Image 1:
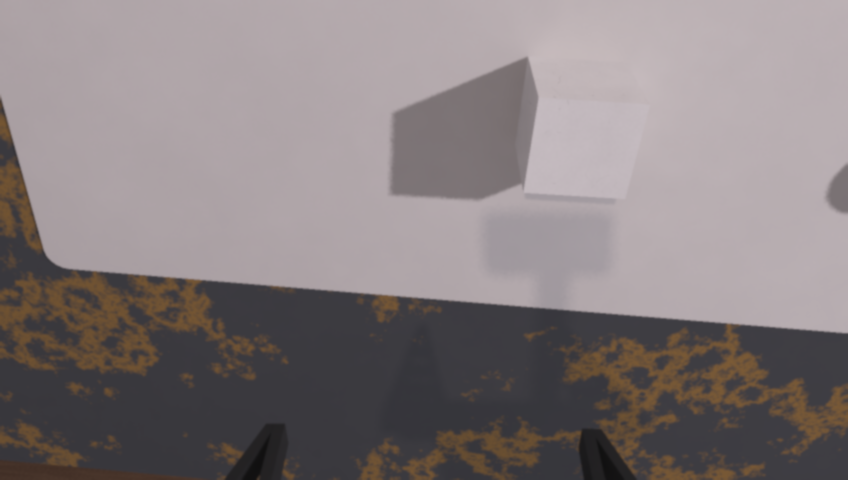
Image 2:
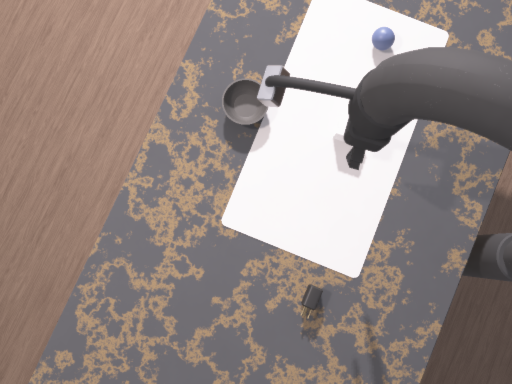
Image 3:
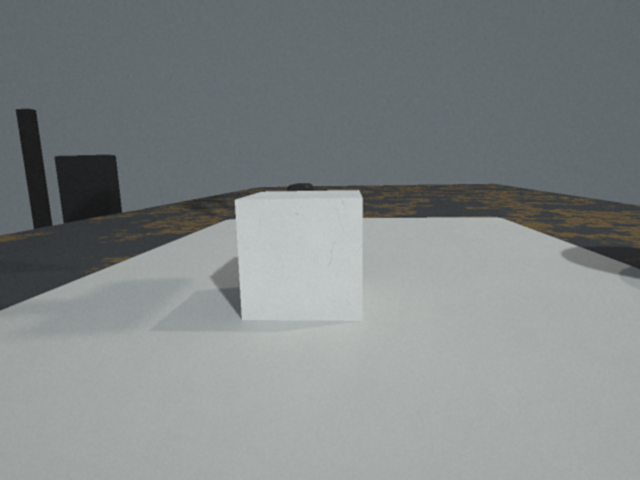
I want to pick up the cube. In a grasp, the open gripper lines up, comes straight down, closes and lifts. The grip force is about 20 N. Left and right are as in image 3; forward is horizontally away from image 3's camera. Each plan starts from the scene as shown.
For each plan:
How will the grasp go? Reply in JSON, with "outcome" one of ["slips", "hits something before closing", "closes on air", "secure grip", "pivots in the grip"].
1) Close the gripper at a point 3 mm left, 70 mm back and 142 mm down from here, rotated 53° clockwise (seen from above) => {"outcome": "closes on air"}
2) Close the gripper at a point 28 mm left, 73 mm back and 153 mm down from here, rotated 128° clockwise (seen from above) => {"outcome": "slips"}
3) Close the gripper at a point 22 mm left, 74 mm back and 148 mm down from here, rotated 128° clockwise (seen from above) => {"outcome": "slips"}
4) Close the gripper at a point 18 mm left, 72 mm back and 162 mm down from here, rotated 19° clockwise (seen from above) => {"outcome": "hits something before closing"}
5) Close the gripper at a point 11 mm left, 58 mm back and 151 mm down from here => {"outcome": "secure grip"}
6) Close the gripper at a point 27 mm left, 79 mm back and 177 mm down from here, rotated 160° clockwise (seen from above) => {"outcome": "slips"}
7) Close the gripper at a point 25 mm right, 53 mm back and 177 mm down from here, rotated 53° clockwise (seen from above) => {"outcome": "hits something before closing"}
